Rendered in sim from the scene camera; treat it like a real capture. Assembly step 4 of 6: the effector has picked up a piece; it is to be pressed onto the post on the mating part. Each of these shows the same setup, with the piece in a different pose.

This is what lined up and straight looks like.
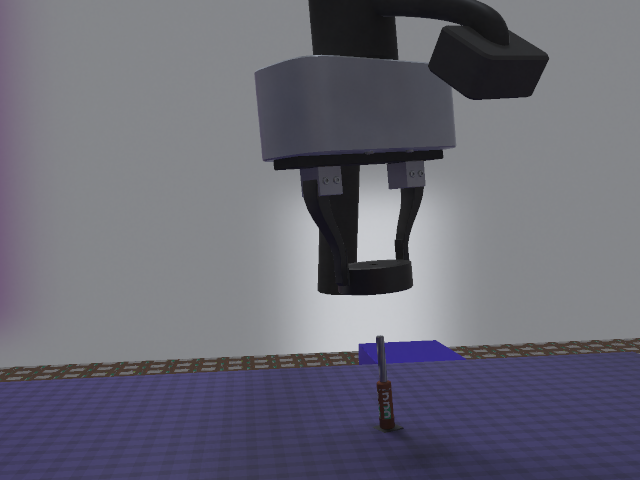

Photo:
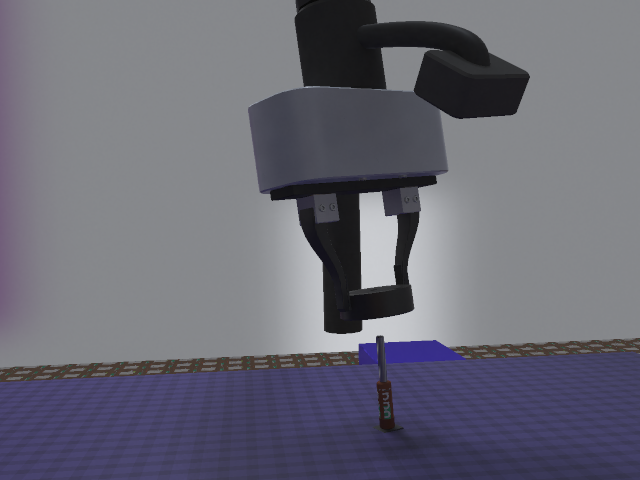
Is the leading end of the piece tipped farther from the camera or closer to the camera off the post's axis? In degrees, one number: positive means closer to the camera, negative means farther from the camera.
+4
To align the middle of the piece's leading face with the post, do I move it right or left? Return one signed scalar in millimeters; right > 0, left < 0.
+0.2
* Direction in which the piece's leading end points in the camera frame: [0.14, 0.99, -0.01]

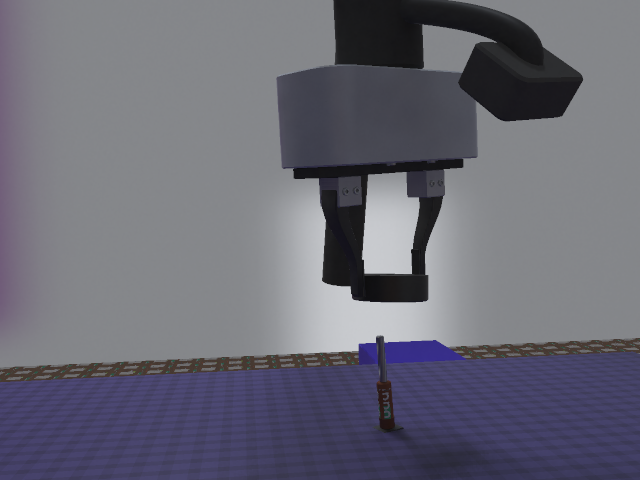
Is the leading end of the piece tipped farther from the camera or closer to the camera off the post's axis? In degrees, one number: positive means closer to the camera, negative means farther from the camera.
+6
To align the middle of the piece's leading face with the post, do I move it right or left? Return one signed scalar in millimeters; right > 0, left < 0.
-8.1
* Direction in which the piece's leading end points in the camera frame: [-0.01, 1.00, -0.02]

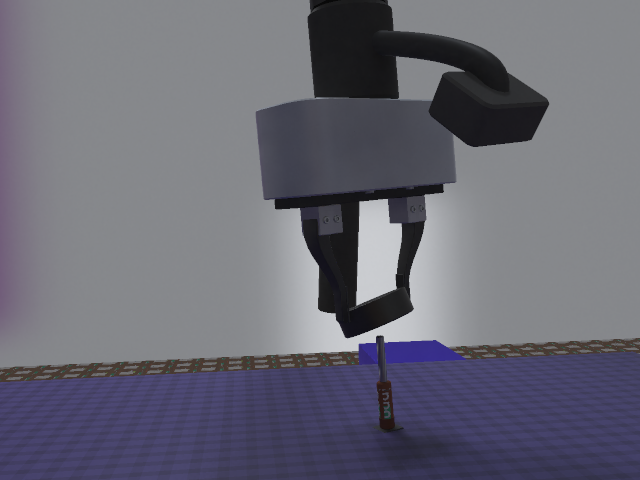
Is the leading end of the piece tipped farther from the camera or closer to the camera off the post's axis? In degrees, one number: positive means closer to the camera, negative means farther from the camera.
+7
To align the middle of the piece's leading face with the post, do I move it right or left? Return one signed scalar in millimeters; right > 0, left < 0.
-0.8
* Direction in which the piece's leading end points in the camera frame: [0.39, 0.92, -0.07]

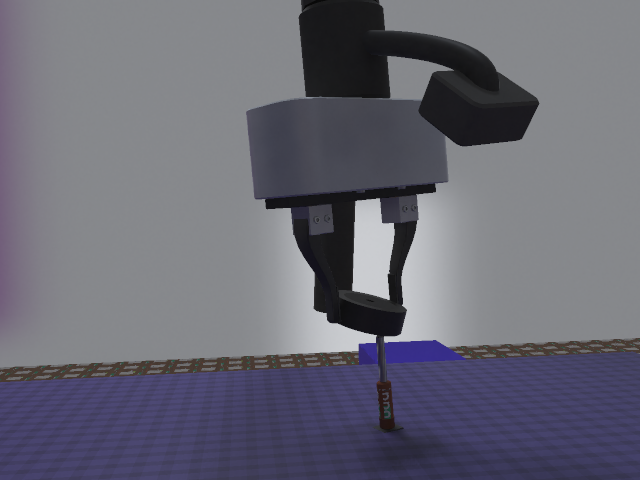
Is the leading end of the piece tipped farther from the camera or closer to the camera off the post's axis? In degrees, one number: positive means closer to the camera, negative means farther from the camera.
-1
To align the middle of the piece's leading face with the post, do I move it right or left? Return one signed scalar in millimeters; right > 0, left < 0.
+9.0
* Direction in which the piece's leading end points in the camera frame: [-0.23, 0.97, 0.10]

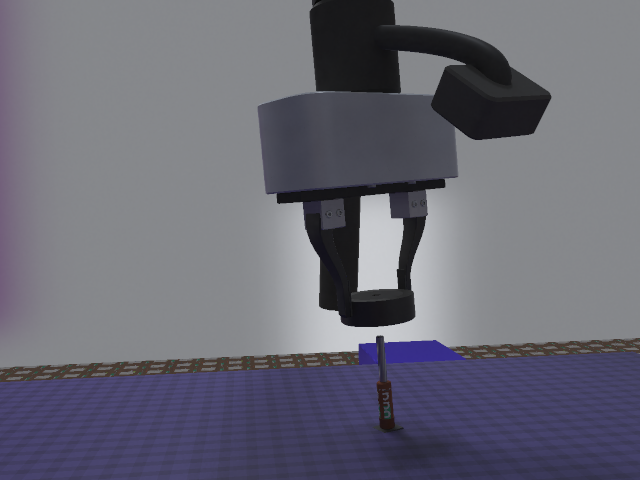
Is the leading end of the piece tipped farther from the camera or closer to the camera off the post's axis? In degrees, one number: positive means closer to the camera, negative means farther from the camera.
0
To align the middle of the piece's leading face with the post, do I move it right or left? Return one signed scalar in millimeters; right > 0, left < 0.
+0.1
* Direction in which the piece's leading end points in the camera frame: [0.09, 0.99, 0.07]

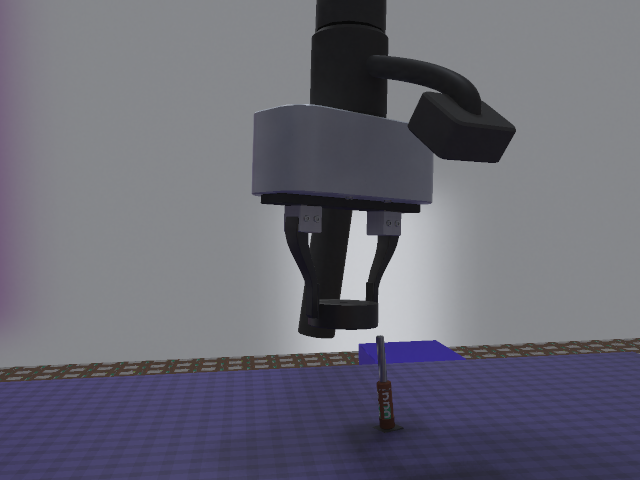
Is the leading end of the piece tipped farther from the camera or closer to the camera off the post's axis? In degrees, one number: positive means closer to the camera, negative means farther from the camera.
+5
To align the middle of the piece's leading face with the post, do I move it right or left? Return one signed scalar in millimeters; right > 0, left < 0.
+23.0
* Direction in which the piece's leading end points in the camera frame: [-0.03, 1.00, -0.01]
